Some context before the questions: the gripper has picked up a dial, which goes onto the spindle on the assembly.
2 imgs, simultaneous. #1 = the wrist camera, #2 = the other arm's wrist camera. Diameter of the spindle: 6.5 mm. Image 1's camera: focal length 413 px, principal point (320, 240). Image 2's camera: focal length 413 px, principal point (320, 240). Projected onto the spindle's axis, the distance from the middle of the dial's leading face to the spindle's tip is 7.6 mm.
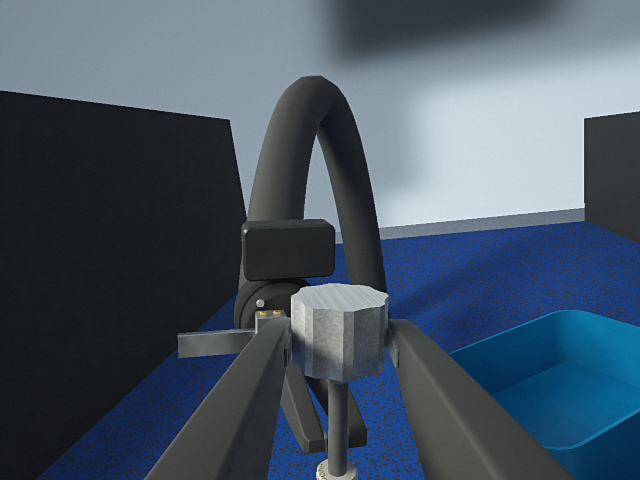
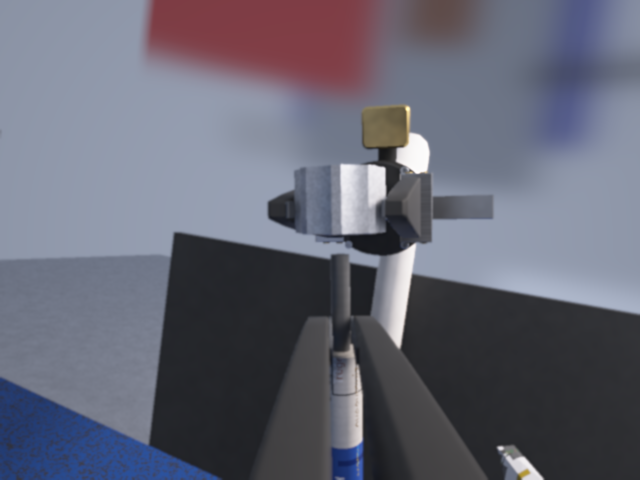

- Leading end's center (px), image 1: (339, 359)
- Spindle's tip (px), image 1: (338, 379)
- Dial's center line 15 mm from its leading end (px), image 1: (339, 314)
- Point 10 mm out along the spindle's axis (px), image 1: (339, 350)
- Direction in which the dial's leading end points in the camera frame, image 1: [-0.01, 0.99, 0.15]
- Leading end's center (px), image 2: (340, 232)
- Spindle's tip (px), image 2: (339, 254)
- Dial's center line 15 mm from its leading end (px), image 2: (339, 188)
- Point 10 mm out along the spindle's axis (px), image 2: (339, 225)
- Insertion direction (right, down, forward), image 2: [0.02, 1.00, 0.07]
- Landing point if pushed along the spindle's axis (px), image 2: (340, 254)
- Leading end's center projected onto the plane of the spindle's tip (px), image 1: (338, 381)

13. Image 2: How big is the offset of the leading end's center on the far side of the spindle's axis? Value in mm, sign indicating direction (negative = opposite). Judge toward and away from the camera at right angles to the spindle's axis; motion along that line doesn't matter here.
1

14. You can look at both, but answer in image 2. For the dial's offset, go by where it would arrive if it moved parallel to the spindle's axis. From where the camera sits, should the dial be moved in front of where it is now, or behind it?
in front
